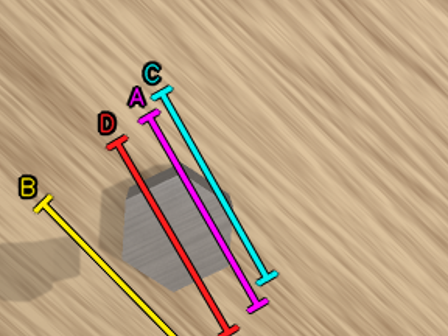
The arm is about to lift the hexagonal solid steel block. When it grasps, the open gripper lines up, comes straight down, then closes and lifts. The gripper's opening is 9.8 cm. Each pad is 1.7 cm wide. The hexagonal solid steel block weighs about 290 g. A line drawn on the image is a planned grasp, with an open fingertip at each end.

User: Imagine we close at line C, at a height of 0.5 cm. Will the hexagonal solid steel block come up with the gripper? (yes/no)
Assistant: no
